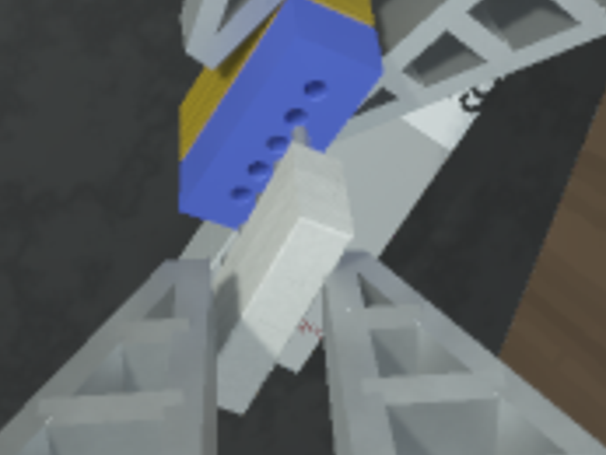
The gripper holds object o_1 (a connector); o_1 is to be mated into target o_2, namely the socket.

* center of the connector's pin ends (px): (263, 198)
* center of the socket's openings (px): (276, 145)
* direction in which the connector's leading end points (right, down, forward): [-0.06, -0.53, 0.85]
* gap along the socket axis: 11.4 mm
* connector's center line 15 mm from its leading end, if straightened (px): (268, 290)
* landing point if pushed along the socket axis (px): (259, 137)
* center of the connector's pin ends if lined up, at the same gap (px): (281, 205)
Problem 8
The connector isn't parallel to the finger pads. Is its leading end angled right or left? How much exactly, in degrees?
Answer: 0.0°
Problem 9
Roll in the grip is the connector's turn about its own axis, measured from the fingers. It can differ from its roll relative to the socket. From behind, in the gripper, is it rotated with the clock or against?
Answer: with
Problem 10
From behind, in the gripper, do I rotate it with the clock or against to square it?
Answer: against
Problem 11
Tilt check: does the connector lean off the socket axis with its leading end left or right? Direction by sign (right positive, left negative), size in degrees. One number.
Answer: +0.1
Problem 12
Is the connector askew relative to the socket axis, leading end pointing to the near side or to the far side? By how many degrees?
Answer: 10.6° to the far side
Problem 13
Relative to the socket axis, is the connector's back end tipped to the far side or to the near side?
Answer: near side
